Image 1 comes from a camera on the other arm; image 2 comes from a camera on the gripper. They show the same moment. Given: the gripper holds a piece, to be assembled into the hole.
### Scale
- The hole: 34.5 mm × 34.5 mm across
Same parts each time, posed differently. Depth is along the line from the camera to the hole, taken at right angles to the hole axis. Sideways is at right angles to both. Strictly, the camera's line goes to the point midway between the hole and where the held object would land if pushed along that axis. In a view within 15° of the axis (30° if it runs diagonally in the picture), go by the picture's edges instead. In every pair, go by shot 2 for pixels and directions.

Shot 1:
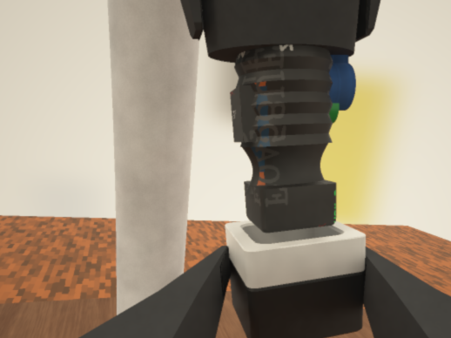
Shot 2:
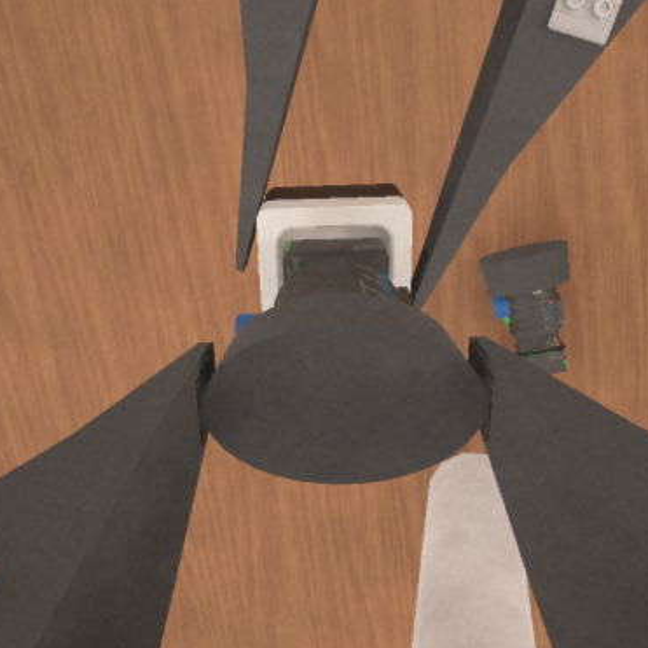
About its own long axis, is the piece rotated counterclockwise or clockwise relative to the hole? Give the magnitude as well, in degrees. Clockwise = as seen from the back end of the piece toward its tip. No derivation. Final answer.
0.0°

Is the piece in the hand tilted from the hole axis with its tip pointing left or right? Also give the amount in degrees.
0.0°
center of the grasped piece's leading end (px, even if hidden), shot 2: (335, 285)

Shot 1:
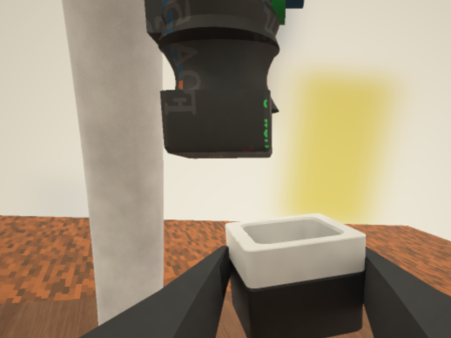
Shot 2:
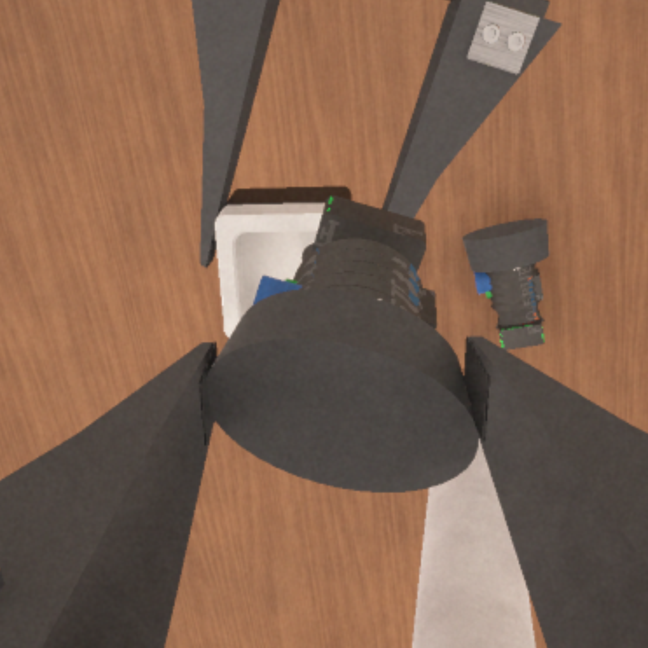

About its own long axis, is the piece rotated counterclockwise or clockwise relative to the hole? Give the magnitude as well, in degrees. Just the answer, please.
16.7° clockwise

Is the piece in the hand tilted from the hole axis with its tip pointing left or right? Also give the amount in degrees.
2.9° right
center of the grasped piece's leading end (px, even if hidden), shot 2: (363, 252)

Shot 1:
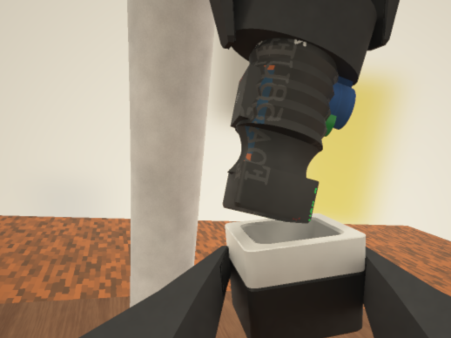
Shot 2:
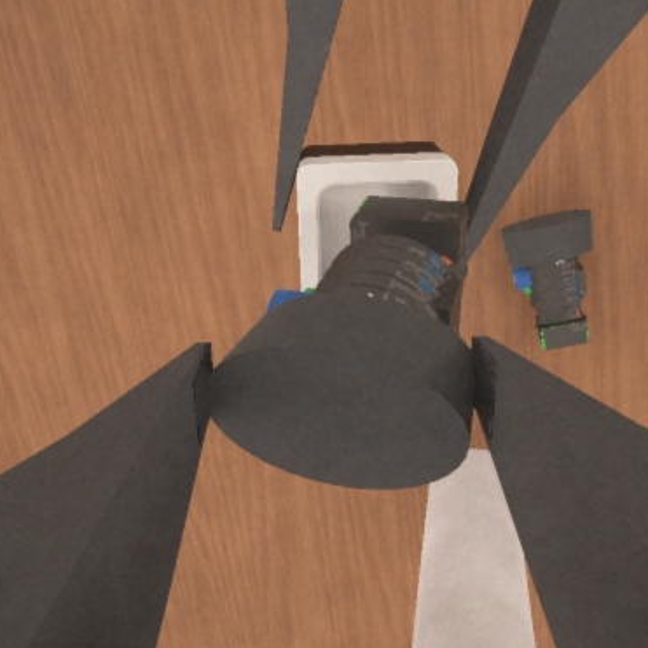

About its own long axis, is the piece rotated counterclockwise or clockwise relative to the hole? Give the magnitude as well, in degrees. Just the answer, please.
0.1° clockwise

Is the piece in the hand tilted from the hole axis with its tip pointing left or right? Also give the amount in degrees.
20.8° right
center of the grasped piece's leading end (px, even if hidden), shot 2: (414, 244)

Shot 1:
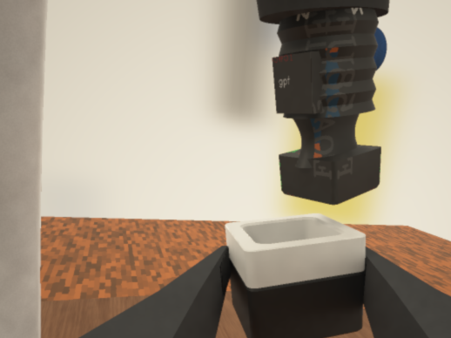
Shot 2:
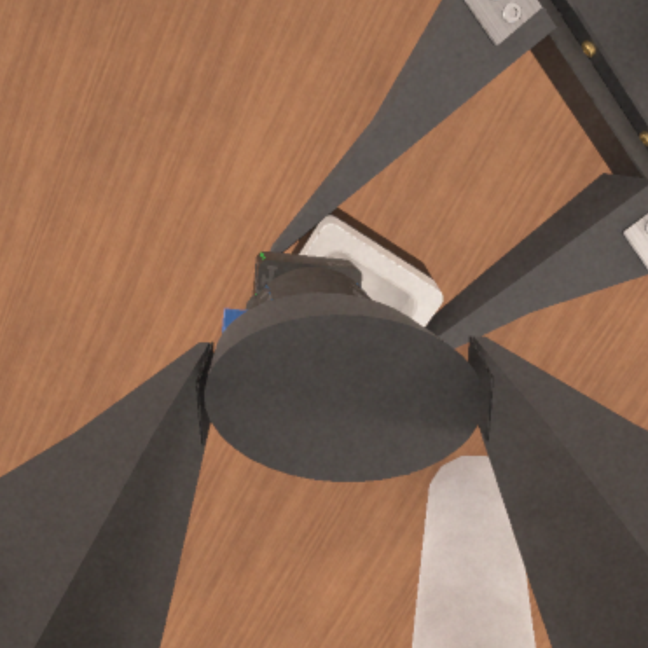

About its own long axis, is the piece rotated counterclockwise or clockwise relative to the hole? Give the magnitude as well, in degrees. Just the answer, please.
25.2° counterclockwise

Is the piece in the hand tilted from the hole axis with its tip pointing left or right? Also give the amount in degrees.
7.6° left
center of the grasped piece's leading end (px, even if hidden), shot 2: (299, 302)

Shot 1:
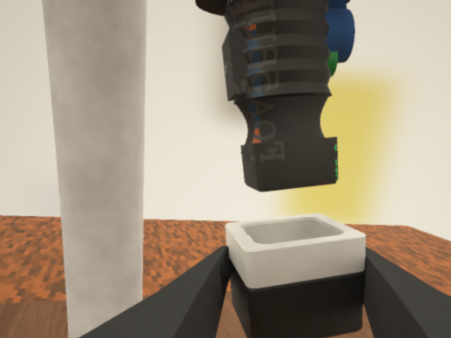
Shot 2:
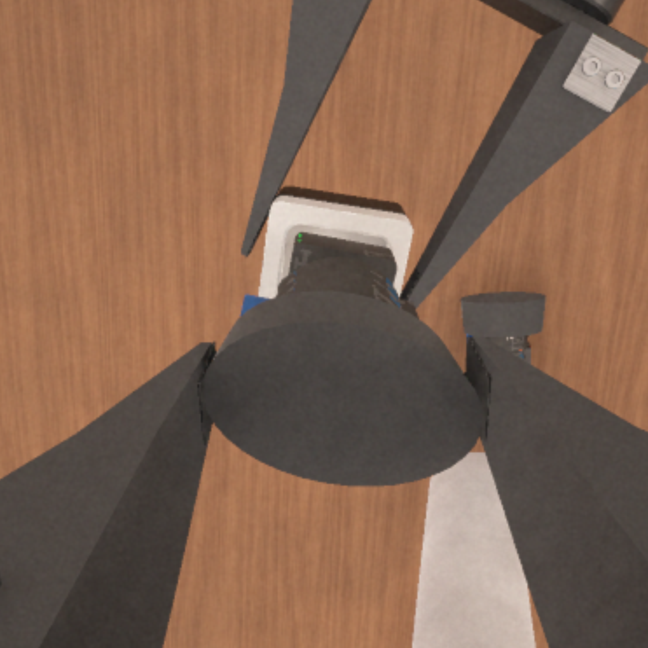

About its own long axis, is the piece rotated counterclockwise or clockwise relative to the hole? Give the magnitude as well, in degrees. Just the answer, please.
2.0° clockwise

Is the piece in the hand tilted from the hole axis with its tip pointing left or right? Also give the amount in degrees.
1.4° left
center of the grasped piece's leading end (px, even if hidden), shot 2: (335, 285)
